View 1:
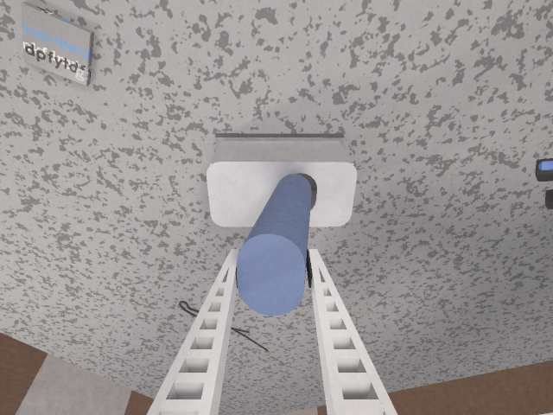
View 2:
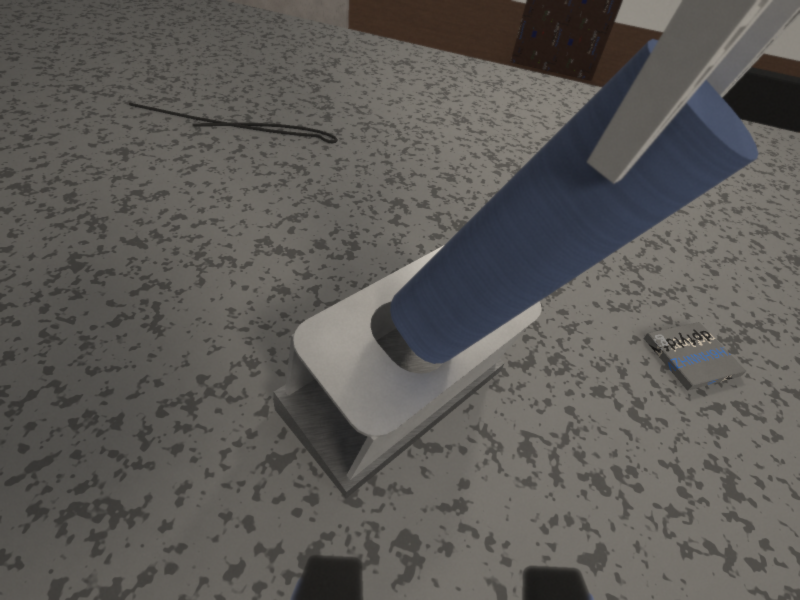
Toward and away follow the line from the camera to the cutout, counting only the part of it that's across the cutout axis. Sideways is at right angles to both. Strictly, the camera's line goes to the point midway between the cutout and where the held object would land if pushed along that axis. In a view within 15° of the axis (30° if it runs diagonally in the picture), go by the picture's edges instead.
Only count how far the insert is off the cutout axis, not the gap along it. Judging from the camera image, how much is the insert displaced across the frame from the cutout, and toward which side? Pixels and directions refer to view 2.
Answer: 4 mm toward the right
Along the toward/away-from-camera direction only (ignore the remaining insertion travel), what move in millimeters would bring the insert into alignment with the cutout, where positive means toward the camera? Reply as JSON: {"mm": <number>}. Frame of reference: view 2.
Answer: {"mm": 4}
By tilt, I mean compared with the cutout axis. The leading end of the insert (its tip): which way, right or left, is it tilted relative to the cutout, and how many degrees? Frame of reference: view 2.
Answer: Left, 15°
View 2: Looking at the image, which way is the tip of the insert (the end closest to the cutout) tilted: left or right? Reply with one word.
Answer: left
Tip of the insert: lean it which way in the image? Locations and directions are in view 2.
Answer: Right
